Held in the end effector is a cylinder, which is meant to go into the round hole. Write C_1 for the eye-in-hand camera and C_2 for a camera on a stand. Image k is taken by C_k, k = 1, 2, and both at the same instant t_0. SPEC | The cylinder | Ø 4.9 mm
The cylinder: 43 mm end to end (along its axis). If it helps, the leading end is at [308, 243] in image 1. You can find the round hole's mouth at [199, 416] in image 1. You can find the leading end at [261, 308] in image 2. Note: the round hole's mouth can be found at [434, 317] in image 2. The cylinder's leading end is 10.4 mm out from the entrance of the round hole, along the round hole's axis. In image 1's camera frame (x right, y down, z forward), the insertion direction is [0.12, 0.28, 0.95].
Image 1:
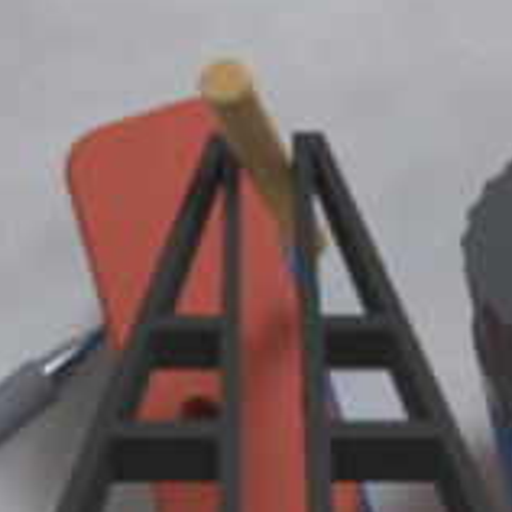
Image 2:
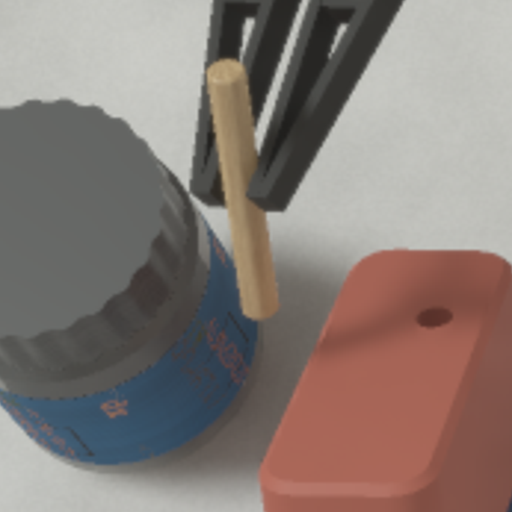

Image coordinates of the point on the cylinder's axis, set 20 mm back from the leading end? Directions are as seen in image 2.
[245, 200]
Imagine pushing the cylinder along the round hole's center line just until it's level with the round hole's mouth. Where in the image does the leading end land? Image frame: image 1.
[314, 261]
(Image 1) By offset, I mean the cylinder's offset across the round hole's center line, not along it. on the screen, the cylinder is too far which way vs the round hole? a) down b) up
b
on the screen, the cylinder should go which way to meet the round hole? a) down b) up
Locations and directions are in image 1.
a
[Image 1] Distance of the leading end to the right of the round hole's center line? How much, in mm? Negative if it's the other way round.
14.6
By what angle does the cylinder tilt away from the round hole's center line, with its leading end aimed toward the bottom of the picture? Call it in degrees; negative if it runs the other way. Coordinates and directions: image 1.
9
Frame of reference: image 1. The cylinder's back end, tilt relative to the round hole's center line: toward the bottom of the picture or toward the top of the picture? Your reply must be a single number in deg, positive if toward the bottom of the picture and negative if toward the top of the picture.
-9
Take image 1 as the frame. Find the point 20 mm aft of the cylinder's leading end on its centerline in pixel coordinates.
[273, 176]
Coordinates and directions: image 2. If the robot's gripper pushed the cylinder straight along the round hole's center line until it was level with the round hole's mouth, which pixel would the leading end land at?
[270, 371]
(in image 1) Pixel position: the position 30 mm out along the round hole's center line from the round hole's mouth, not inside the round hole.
[157, 384]
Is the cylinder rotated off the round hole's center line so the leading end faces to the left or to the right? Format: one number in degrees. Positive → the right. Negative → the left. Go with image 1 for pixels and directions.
7
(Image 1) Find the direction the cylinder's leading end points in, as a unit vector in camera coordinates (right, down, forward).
[0.23, 0.42, 0.88]
